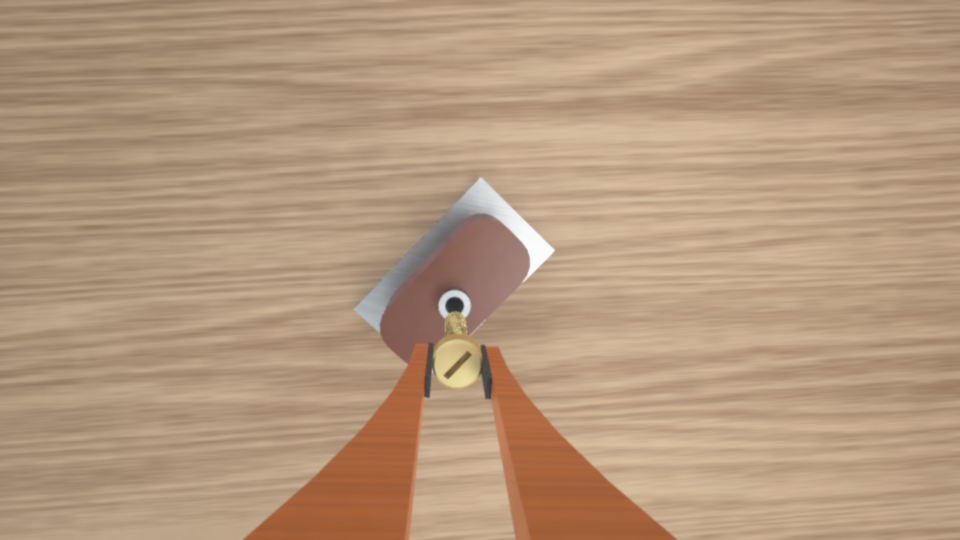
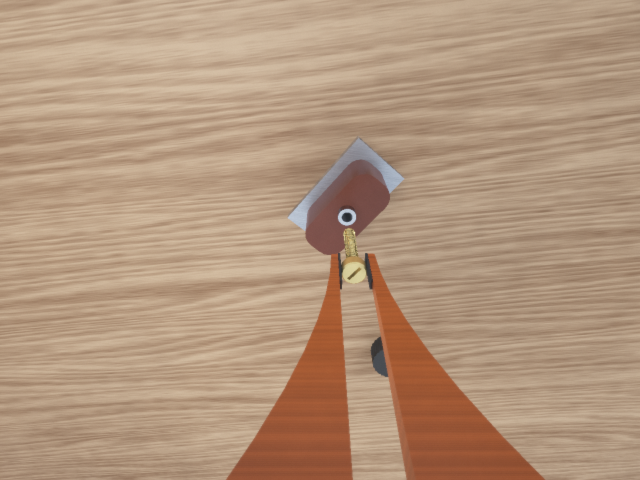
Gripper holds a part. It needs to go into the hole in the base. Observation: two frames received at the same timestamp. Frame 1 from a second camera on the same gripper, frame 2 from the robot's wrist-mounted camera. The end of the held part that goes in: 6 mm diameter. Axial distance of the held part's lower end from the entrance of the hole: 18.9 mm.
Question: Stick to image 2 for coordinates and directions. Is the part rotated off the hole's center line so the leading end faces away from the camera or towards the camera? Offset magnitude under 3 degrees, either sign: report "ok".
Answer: ok

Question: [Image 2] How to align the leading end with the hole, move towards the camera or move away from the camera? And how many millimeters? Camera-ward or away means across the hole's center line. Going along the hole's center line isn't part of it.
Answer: 0.0 mm

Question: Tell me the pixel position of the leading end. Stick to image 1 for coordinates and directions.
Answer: (455, 321)

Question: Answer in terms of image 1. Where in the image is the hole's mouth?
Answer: (454, 305)

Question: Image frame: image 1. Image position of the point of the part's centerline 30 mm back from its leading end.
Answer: (457, 353)

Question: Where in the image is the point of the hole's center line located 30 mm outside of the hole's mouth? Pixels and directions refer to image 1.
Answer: (455, 332)

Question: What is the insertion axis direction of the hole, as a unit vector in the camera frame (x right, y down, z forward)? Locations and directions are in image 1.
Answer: [-0.06, -0.17, 0.98]

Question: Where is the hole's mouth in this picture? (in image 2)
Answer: (347, 217)

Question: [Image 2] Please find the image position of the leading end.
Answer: (349, 232)

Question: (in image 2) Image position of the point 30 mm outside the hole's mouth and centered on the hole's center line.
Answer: (350, 243)

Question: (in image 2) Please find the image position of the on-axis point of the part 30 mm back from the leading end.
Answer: (353, 263)

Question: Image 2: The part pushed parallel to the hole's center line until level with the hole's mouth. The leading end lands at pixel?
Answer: (347, 217)

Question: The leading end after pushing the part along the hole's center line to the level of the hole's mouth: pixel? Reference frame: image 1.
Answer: (454, 305)
